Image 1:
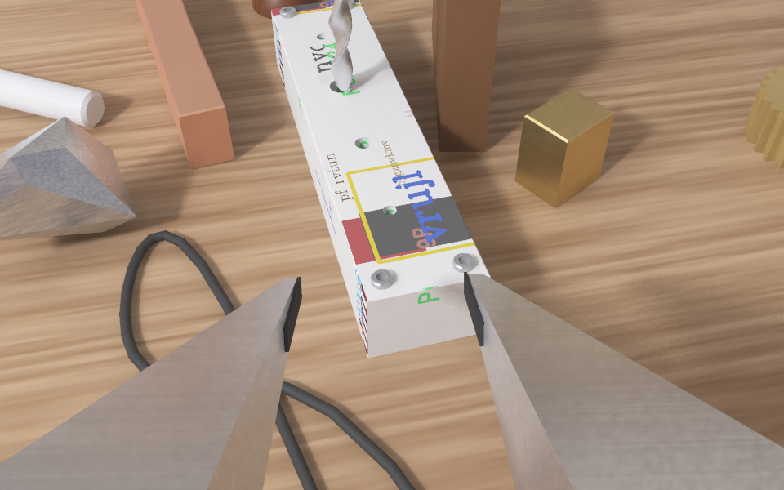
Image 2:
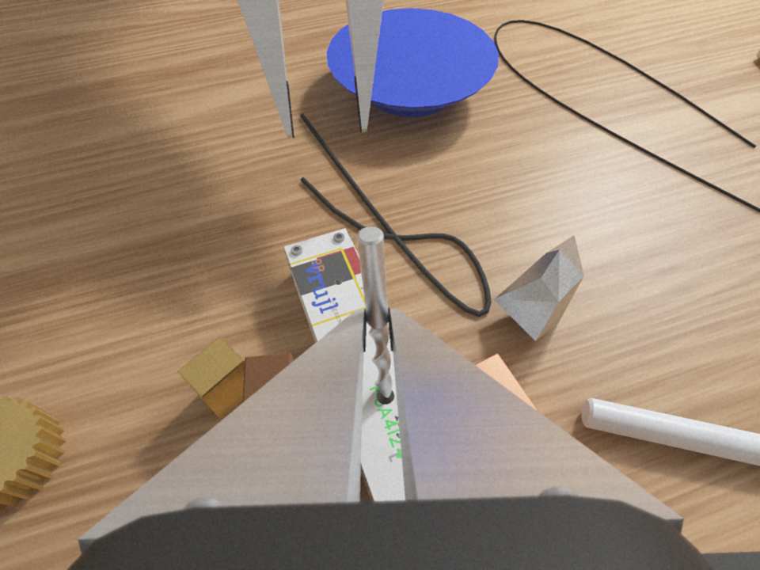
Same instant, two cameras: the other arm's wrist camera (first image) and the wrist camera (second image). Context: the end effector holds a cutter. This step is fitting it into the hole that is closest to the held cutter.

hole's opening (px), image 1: (341, 85)
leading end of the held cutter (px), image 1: (341, 85)
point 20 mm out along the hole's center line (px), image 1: (338, 32)
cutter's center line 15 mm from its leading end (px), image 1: (340, 48)
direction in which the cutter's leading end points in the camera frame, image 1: [-0.03, 0.61, 0.79]
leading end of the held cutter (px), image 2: (384, 390)
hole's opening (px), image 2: (385, 395)
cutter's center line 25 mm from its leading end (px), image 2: (381, 358)
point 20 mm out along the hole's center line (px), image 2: (385, 376)
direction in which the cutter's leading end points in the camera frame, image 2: [0.04, 0.63, 0.77]
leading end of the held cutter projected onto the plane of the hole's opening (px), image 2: (384, 391)
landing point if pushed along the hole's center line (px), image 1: (342, 89)
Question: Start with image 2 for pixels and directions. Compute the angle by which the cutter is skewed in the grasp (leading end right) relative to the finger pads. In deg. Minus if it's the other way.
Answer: 2.1
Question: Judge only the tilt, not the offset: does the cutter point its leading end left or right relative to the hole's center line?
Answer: right
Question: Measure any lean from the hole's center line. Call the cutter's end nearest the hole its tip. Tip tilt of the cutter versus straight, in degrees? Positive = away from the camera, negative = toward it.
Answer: -6.1°
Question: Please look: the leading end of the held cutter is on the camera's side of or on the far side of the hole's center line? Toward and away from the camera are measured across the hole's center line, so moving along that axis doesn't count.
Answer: far side
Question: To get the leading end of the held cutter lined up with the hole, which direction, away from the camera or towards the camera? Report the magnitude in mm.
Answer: 2 mm towards
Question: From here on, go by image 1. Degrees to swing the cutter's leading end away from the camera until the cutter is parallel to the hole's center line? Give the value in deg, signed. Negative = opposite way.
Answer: -6.4
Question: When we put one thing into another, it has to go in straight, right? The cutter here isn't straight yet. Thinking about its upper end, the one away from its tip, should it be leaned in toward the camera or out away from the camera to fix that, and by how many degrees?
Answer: Out away from the camera, 6.4 degrees.
